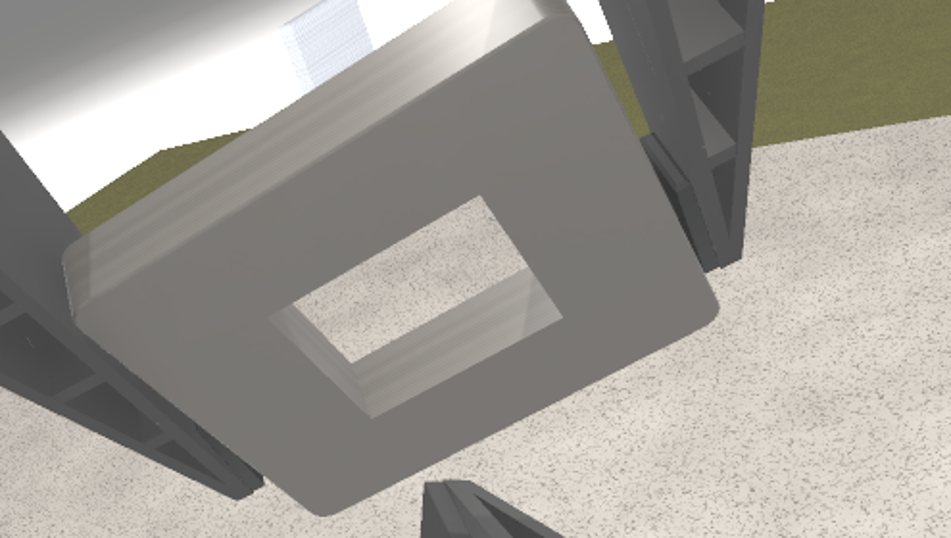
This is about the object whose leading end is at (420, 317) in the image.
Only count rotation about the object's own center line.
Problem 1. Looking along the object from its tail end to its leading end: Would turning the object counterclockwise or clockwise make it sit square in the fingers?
Counterclockwise
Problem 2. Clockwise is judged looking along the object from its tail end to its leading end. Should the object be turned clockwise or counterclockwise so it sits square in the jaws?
Counterclockwise
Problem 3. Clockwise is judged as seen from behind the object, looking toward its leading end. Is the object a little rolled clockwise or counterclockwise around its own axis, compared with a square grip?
Clockwise
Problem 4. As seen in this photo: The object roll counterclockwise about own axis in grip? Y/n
Yes
